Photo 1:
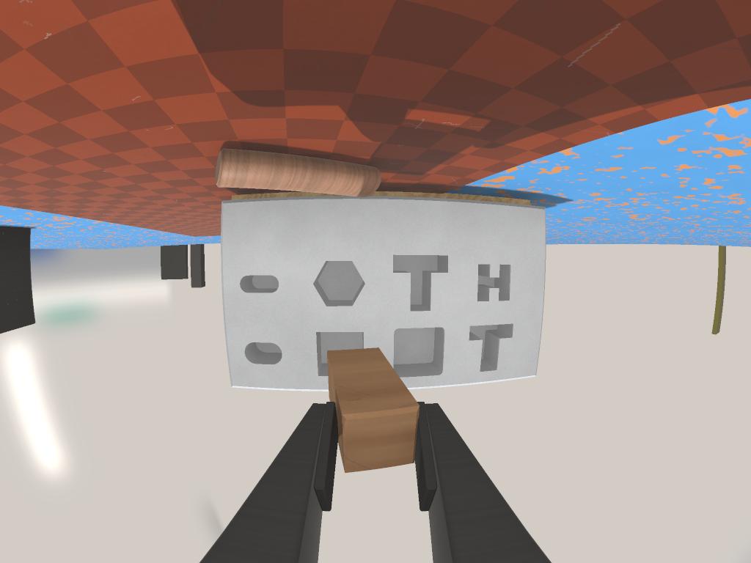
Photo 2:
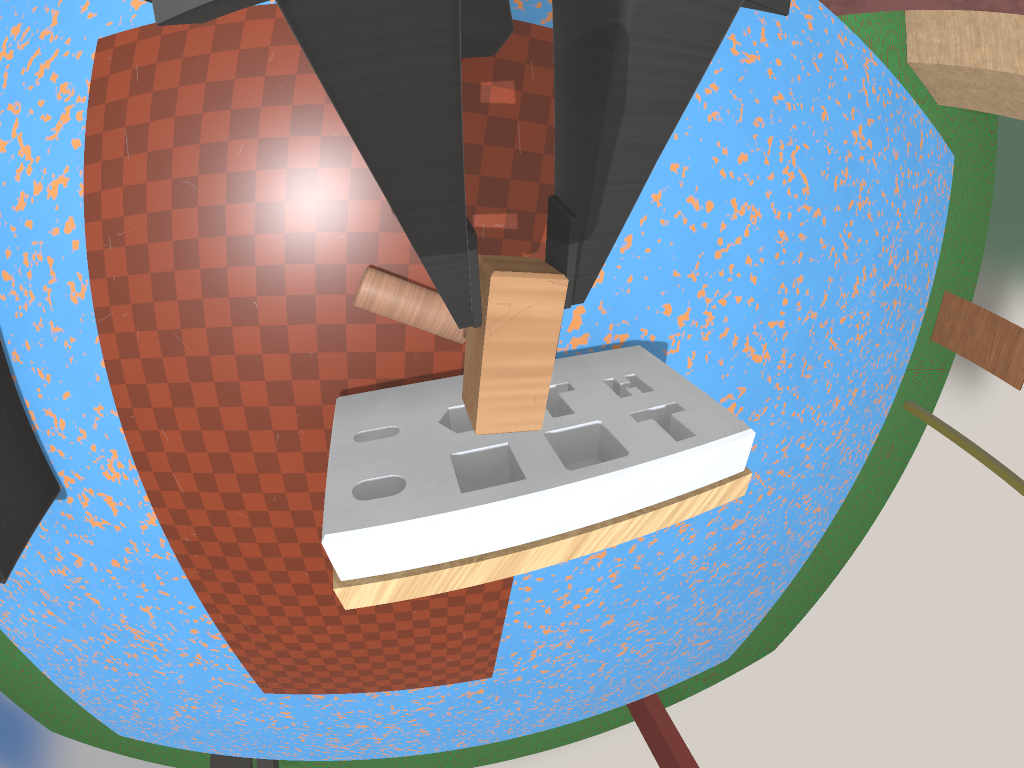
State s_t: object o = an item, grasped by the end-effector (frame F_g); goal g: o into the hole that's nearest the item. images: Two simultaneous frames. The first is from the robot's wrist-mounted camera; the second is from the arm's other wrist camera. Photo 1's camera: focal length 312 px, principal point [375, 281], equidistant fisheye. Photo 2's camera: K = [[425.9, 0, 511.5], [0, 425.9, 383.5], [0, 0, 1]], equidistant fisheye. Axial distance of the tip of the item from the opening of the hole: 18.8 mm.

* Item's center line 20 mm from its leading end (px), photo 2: [507, 356]
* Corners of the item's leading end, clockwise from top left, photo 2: [465, 402], [518, 399], [536, 430], [477, 435]
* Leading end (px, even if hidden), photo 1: [353, 371]
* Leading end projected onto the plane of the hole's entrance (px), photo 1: [352, 356]

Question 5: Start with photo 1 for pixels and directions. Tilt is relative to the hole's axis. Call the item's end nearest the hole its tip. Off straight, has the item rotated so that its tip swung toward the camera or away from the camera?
Toward the camera

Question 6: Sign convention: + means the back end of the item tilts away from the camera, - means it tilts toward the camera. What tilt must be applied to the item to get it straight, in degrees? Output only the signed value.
-3

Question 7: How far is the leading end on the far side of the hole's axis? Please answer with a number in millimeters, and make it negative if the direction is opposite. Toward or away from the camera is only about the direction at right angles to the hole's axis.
0

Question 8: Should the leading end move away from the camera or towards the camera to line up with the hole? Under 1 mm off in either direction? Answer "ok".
ok
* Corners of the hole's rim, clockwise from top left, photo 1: [316, 332], [363, 331], [363, 375], [318, 376]

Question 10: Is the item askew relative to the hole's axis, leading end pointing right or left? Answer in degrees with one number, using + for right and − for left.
-9
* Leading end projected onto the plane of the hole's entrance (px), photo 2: [503, 464]
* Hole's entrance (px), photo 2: [486, 466]
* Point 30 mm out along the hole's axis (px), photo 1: [337, 381]
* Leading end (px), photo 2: [499, 416]
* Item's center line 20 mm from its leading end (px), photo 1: [362, 396]
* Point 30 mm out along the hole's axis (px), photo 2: [478, 385]
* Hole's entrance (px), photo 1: [340, 354]

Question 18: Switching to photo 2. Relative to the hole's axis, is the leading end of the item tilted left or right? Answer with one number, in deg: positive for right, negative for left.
-9
